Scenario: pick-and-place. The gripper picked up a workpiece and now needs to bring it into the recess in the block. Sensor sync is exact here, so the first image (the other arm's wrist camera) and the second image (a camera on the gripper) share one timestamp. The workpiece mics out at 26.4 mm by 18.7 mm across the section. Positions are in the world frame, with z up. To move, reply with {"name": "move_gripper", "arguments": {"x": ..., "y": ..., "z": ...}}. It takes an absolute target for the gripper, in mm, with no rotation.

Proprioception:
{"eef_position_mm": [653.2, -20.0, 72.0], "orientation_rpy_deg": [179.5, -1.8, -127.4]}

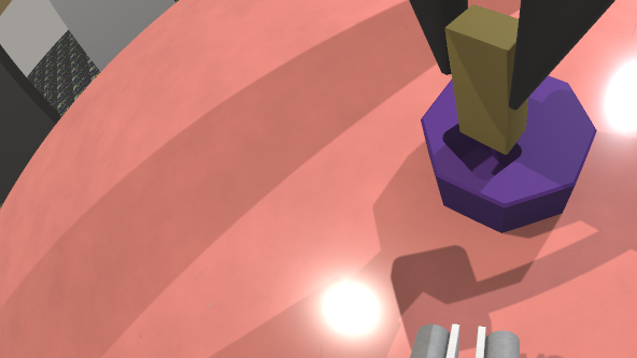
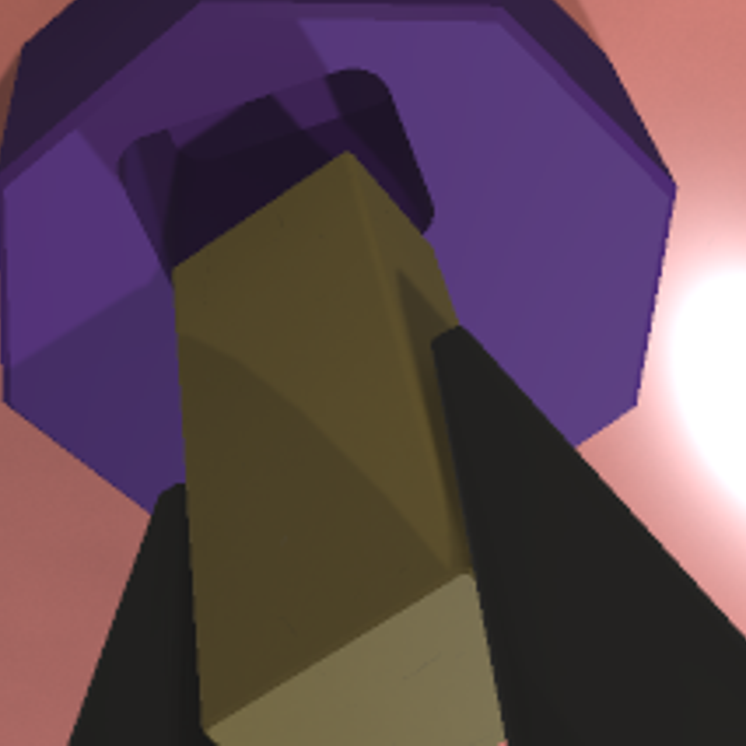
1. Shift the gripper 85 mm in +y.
{"name": "move_gripper", "arguments": {"x": 653.2, "y": 65.0, "z": 72.0}}
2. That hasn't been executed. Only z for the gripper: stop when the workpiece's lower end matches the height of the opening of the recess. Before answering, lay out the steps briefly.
Now at [653.2, -20.0, 72.0]
Move by [0.0, 0.0, -4.2]
x: 653.2 + 0.0 = 653.2
y: -20.0 + 0.0 = -20.0
z: 72.0 - 4.2 = 67.8
Answer: {"name": "move_gripper", "arguments": {"x": 653.2, "y": -20.0, "z": 67.8}}
